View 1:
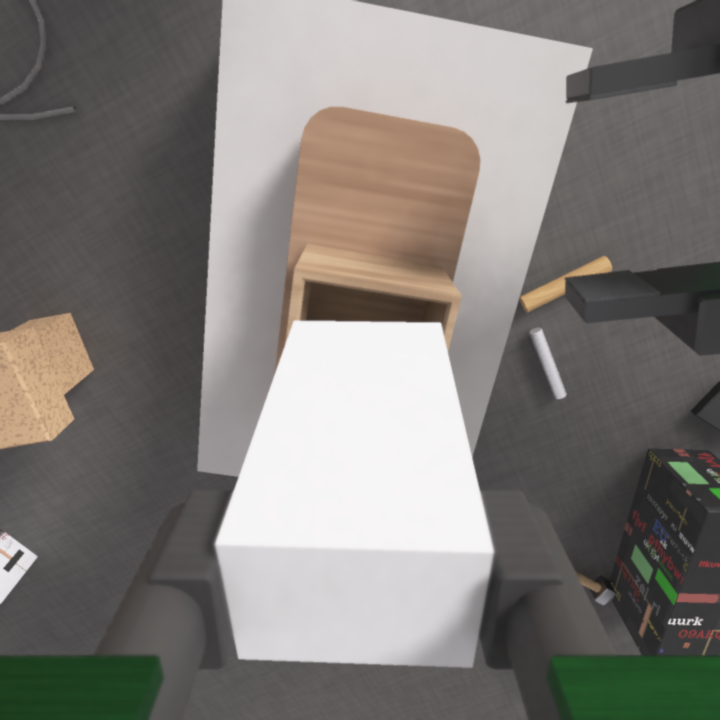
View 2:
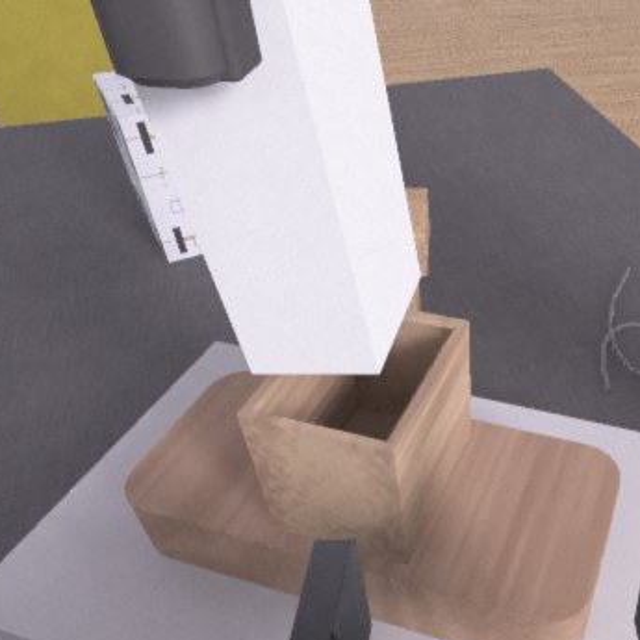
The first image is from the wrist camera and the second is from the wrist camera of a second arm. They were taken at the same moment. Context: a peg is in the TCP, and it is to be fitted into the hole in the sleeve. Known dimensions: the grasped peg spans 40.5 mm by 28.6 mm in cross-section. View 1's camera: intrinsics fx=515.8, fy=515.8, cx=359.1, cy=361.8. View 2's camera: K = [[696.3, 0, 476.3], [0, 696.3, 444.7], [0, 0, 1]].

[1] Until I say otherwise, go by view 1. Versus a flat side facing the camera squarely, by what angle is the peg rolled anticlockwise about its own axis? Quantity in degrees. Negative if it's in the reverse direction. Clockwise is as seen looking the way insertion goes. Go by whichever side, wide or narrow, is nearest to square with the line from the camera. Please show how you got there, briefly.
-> Across its tip, its midline runs from (297, 365) to (436, 368)
Square to the camera, that would run from (297, 363) to (436, 370)
So it's rolled about 2° anticlockwise
Answer: 2
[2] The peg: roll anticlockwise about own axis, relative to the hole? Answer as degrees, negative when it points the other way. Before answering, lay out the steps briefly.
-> Across its tip, its midline runs from (297, 365) to (436, 368)
Matched to the hole, that would run from (297, 355) to (435, 378)
So it's rolled about 9° anticlockwise
Answer: 9
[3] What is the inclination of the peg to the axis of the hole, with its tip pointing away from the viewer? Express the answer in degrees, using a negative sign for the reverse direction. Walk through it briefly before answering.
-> If it were straight, the peg would be seen about 23° from end-on
It's seen about 30° from end-on
Its back end leans 30 - 23 = 7° away from the viewer, so its tip points toward the viewer
Answer: -7
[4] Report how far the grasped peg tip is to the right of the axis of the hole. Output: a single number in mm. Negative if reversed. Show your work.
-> Tip at (366, 367), hole at (367, 342)
Gap along the axis ≈ 11.9 mm
Pushed straight in, it lands at (366, 351)
Its miss has a component of 2.0 px to the left
Scale that way ≈ 3.23 px/mm
Offset = 2.0 / 3.23 = 0.6 mm
Answer: -0.6
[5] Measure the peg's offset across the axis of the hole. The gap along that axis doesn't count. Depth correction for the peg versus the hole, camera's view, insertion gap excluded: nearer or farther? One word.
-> nearer
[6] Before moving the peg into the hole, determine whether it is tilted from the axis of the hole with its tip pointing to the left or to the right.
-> right
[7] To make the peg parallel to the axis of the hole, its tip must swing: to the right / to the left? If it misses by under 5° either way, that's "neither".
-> neither
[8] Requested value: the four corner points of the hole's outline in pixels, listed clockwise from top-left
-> (304, 281), (448, 305), (425, 398), (292, 377)
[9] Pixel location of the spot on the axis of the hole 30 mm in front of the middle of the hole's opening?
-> (369, 383)
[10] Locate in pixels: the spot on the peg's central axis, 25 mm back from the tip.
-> (364, 417)
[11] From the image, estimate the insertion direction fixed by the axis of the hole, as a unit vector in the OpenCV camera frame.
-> [0.00, -0.39, 0.92]
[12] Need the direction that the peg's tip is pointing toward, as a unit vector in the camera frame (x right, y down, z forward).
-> [0.04, -0.49, 0.87]
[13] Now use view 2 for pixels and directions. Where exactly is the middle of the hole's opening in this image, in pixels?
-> (361, 364)
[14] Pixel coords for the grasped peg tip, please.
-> (342, 321)
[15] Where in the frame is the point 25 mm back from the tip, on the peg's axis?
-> (313, 218)
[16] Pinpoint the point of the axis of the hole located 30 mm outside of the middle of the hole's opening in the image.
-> (344, 253)
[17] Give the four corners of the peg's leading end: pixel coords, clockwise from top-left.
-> (313, 278), (420, 276), (379, 373), (252, 373)
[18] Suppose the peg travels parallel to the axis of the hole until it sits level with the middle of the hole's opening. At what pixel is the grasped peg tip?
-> (349, 361)
